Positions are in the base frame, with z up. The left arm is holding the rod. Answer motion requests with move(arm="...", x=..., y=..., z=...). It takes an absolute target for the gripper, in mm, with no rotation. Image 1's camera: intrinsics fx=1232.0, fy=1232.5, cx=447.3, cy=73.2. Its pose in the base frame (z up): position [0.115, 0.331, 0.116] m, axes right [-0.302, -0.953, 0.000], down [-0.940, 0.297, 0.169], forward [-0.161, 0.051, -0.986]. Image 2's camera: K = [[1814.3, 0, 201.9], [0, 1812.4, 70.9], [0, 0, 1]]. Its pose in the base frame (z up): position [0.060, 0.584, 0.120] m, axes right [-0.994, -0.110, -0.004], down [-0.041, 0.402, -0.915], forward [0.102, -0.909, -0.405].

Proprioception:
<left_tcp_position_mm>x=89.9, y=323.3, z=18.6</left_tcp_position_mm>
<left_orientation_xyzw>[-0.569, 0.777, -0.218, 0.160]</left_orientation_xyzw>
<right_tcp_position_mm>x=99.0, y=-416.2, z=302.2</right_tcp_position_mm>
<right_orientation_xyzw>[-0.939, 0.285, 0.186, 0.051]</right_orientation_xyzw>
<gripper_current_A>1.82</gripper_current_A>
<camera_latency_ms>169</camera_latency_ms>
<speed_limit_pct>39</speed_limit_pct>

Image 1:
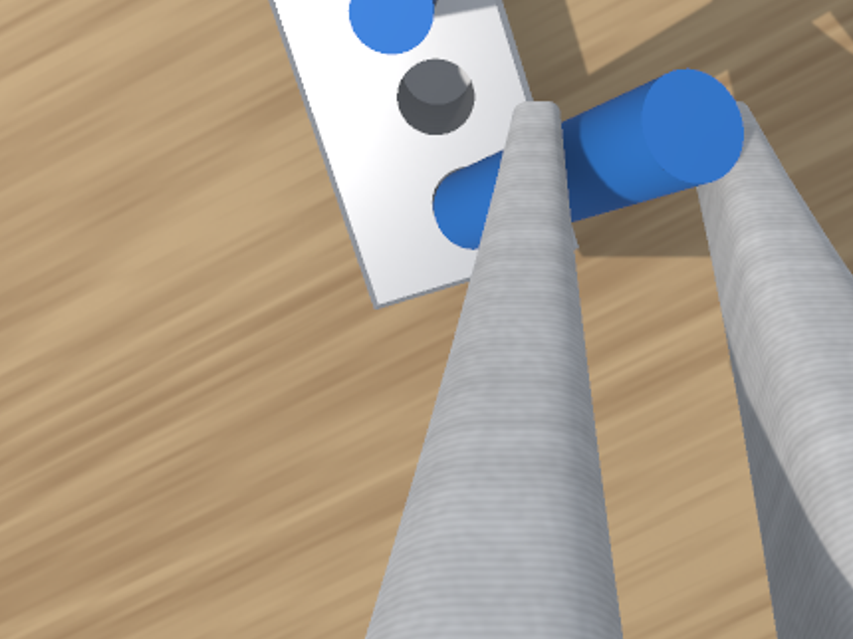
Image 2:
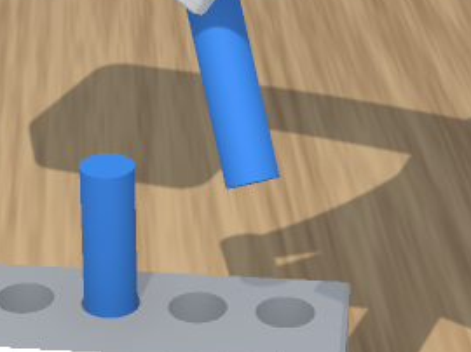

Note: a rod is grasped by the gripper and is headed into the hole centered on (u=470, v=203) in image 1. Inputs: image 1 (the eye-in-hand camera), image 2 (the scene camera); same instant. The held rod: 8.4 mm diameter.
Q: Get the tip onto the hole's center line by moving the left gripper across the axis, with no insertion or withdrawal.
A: move(arm="left", x=84.6, y=324.7, z=18.6)
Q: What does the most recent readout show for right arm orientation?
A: [-0.939, 0.285, 0.186, 0.051]
